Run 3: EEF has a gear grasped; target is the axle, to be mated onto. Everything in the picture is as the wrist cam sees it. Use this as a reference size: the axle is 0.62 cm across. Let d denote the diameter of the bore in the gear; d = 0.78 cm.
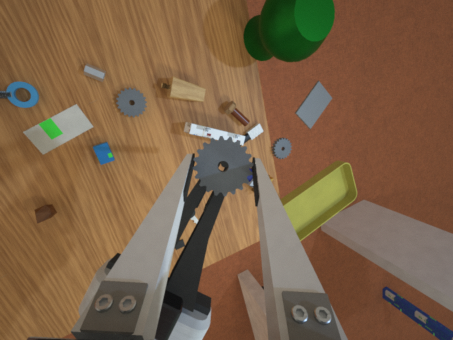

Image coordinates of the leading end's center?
(223, 165)
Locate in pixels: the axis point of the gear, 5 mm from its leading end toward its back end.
(223, 166)
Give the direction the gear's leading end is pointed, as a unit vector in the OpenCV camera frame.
[-0.01, -0.09, 1.00]
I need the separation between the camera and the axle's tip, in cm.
18.8 cm
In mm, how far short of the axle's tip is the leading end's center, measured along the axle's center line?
Can't tell exactly when looking along the axis: roughly 0 to 20 mm. A side view would settle it.
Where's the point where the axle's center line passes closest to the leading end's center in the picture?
(225, 164)
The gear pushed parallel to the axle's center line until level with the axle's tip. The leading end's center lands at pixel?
(223, 164)
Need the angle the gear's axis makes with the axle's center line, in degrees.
0°
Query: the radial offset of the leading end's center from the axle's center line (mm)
1.6 mm
